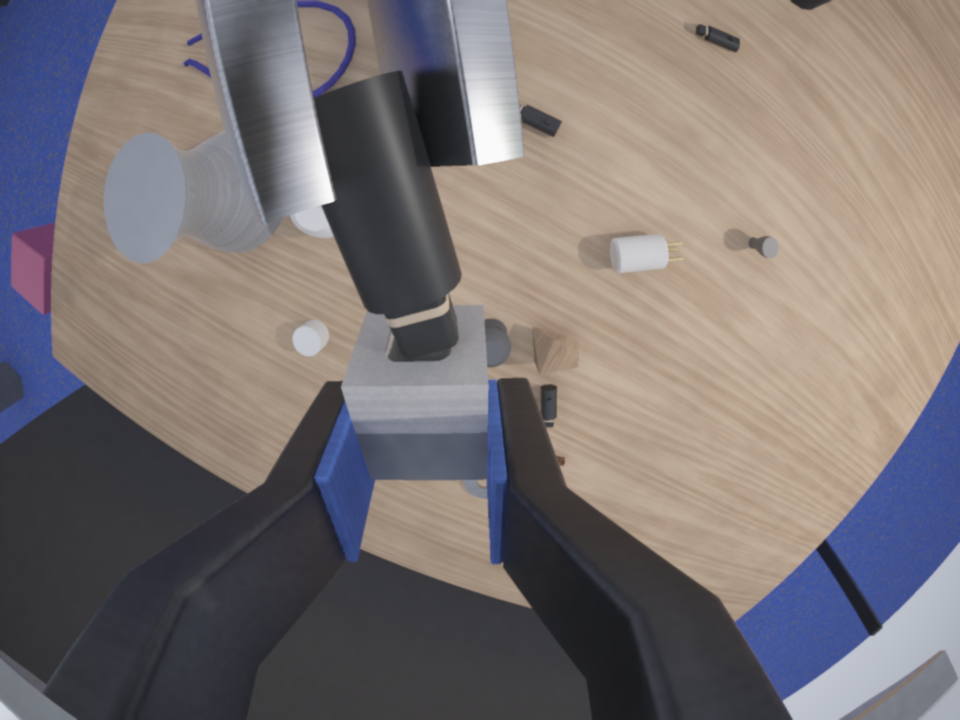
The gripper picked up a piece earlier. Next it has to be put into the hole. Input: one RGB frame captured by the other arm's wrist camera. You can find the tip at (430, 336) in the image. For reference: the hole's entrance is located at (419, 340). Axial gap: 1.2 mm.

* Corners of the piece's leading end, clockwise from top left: (405, 328), (455, 315), (458, 346), (402, 360)
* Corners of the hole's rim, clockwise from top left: (393, 324), (450, 323), (448, 359), (385, 360)
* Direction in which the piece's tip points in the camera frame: [0.23, 0.75, 0.62]
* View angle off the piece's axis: 57 degrees
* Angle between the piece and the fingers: 9 degrees
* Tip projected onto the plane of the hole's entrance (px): (430, 342)
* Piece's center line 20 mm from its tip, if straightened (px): (420, 218)
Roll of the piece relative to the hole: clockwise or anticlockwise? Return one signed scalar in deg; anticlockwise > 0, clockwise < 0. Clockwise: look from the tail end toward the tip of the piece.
+4
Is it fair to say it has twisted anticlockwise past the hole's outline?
Yes
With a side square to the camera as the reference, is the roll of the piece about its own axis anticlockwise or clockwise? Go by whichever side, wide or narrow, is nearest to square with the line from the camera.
Clockwise
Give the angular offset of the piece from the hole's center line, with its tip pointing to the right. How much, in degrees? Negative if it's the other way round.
+13
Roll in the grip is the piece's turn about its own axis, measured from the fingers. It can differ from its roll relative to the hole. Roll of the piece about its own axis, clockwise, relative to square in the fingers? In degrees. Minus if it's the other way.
+29
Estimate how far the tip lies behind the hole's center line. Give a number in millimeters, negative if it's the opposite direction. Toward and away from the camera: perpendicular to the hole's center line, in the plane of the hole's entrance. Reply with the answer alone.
-0.8
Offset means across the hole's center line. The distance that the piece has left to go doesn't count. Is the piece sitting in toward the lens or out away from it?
in
